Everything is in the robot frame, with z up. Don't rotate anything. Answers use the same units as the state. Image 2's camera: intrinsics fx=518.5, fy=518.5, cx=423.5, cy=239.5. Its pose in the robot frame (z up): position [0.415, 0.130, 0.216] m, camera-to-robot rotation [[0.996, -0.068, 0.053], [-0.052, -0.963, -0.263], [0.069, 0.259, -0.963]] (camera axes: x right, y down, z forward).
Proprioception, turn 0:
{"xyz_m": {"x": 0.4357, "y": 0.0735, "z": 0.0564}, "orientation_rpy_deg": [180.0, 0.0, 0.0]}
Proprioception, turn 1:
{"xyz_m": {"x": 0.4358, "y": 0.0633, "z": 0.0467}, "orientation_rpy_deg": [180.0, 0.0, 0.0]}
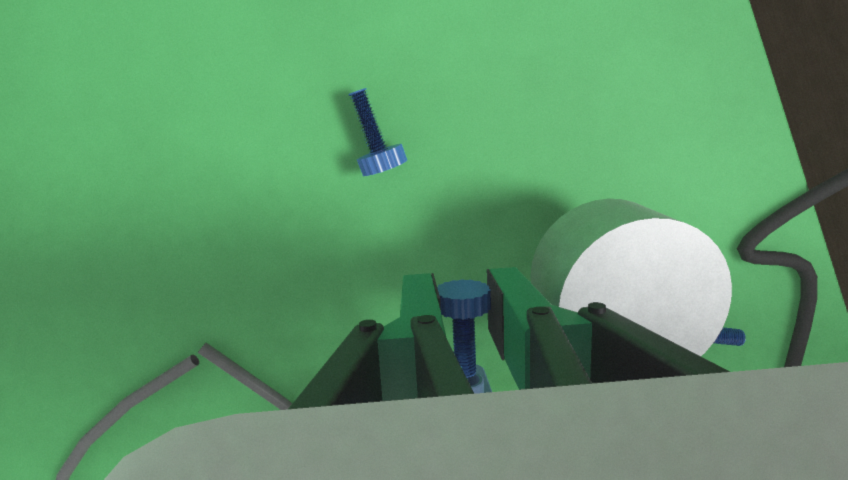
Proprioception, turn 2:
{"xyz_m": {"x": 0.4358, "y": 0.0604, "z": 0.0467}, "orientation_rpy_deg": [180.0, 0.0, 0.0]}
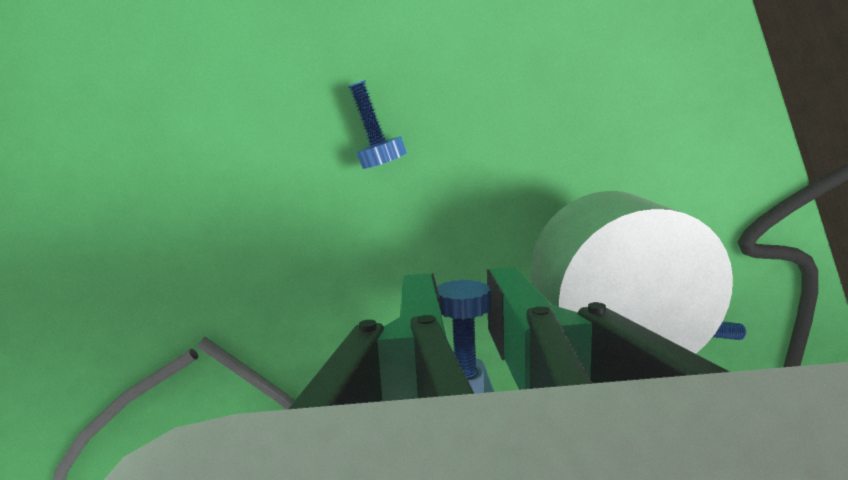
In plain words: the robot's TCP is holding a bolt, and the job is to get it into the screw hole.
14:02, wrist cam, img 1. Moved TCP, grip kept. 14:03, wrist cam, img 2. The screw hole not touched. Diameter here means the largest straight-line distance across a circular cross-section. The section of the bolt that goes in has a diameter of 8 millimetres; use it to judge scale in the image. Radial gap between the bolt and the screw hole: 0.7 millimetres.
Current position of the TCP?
{"x": 0.4358, "y": 0.0604, "z": 0.0467}
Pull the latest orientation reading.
[180.0, 0.0, 0.0]
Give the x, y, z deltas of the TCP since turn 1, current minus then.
{"x": 0.0000, "y": -0.0029, "z": 0.0000}
